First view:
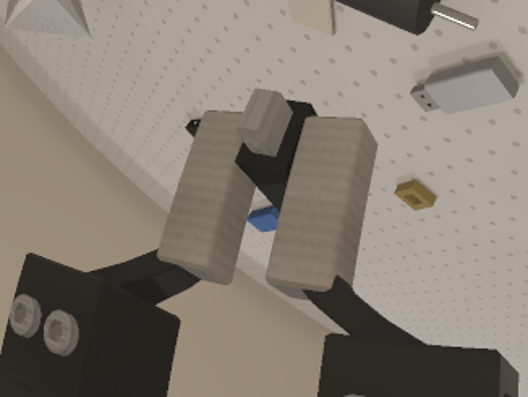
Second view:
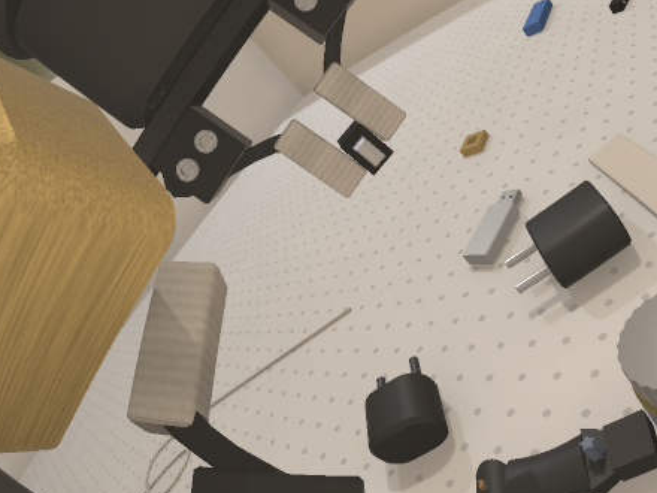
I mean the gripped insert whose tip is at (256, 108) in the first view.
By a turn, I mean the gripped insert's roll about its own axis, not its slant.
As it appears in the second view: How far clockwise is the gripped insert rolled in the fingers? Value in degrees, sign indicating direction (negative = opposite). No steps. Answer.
4
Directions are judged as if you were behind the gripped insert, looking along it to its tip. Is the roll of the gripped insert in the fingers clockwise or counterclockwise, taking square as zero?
counterclockwise
